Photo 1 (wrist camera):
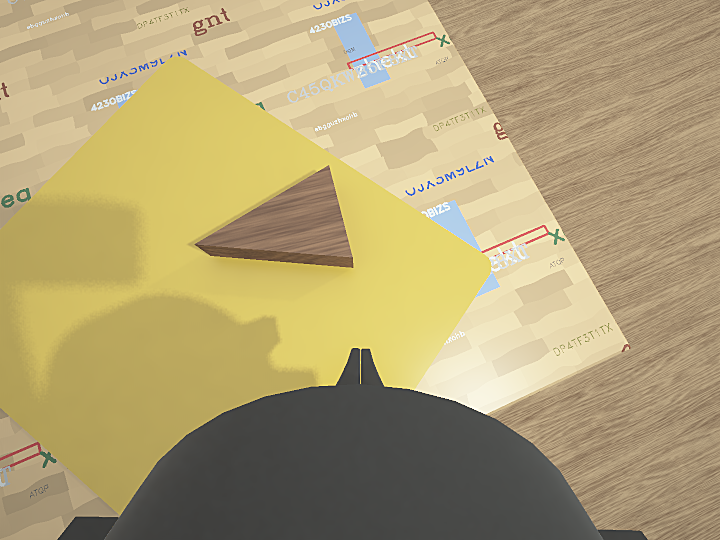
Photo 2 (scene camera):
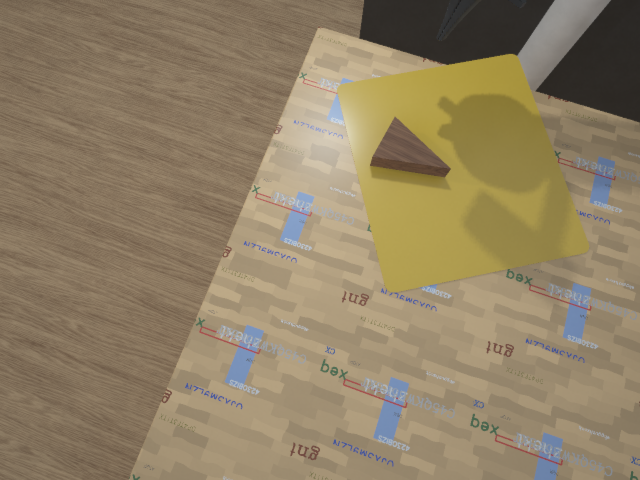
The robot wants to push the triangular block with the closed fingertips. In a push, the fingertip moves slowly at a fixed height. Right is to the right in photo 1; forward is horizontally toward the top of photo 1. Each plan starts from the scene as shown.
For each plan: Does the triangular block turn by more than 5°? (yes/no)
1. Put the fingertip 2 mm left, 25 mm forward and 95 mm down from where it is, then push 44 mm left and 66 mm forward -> yes
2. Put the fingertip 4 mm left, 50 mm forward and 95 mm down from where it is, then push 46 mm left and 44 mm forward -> yes
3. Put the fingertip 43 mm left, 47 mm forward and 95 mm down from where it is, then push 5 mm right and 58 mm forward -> yes
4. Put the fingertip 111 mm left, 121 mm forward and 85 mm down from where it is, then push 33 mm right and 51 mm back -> yes
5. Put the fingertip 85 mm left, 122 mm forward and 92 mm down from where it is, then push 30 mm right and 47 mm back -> yes
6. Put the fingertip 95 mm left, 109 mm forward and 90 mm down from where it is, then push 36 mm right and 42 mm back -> yes
